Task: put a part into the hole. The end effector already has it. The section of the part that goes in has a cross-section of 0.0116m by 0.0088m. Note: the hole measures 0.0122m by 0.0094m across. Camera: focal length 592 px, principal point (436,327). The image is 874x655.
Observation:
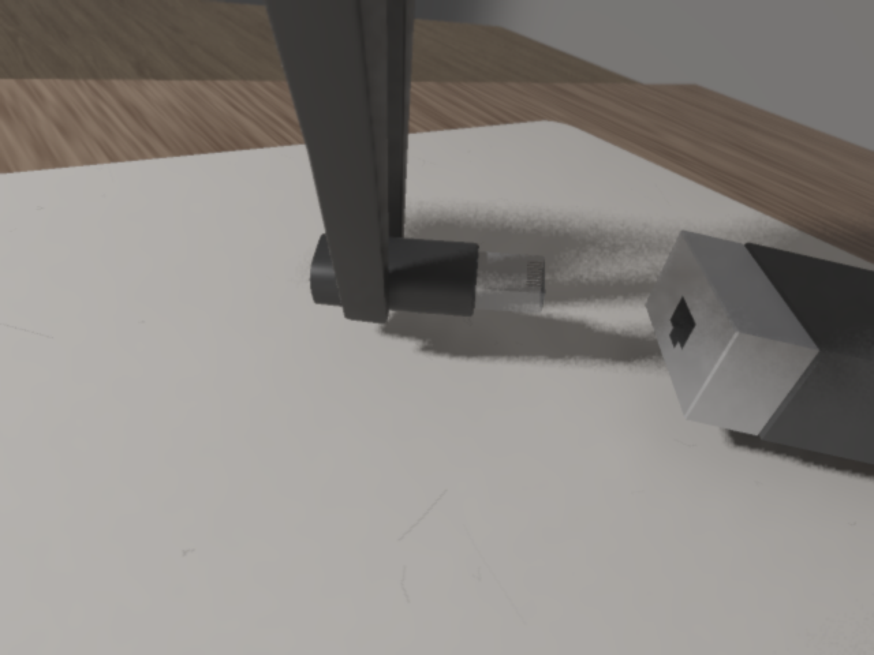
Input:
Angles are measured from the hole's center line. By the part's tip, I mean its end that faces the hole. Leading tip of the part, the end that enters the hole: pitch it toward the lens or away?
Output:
Away
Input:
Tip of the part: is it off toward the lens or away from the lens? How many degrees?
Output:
Toward the lens, 5°
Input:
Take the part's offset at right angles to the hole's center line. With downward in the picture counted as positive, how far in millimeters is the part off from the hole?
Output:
-1.4 mm
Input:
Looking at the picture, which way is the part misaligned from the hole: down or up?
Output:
Up
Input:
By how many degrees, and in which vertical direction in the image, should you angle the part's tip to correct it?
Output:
9° down
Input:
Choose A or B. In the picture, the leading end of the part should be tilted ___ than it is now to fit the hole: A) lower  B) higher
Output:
A
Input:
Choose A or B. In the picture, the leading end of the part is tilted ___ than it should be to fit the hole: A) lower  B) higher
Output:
B
